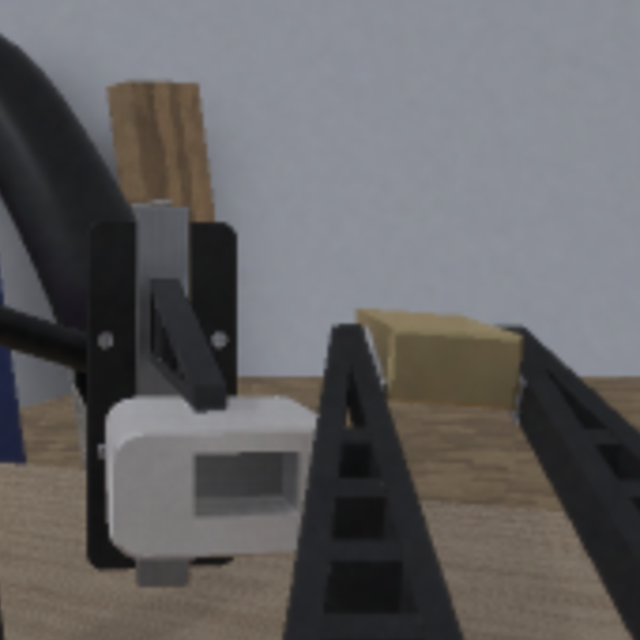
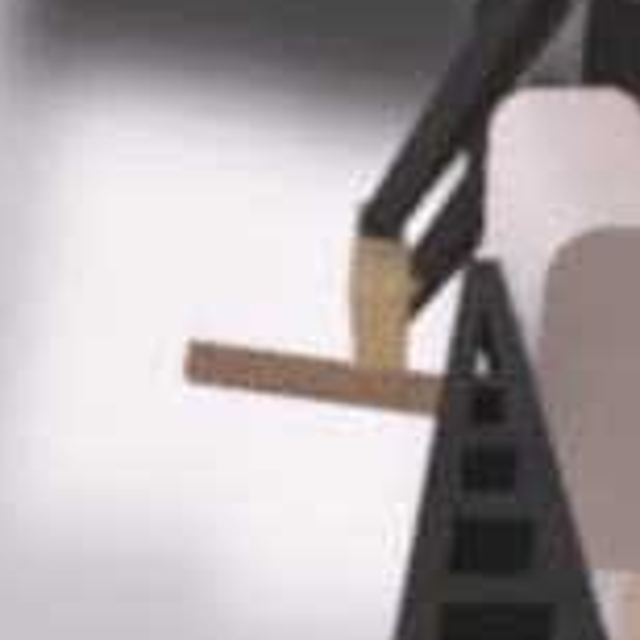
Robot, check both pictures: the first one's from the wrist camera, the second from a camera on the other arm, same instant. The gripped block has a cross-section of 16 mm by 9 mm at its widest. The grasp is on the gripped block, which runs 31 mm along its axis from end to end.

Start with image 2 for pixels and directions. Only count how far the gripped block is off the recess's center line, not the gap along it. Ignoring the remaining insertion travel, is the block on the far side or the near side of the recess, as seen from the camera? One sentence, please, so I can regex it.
It is on the far side.

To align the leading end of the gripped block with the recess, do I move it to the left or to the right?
right

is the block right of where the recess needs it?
no

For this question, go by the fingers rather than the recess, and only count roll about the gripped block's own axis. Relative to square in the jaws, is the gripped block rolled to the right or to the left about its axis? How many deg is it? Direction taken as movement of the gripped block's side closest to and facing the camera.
left, 4 degrees

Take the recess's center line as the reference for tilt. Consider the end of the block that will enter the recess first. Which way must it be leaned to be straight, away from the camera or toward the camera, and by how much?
Toward the camera, 6°

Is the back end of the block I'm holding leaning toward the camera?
Yes.

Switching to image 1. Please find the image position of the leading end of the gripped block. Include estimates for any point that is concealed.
[406, 340]

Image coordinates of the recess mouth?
[247, 484]

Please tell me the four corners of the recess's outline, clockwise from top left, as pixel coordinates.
[194, 453], [300, 451], [299, 514], [194, 518]

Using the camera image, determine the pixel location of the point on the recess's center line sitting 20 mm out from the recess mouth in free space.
[268, 512]

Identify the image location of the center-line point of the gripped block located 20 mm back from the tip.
[435, 357]

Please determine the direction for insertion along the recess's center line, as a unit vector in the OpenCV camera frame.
[-0.13, 0.00, 0.99]

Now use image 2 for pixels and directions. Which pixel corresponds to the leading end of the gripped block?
[377, 332]

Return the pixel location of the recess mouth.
[547, 239]

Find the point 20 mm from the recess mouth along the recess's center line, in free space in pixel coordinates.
[527, 187]

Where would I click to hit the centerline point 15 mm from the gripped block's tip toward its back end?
[380, 281]

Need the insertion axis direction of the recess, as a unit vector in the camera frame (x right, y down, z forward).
[0.00, 0.42, -0.91]

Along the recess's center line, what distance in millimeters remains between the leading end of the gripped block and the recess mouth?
12.8 mm

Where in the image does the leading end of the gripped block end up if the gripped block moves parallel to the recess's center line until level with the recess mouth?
[379, 374]

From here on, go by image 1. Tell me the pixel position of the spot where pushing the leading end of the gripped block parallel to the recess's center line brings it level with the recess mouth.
[381, 336]
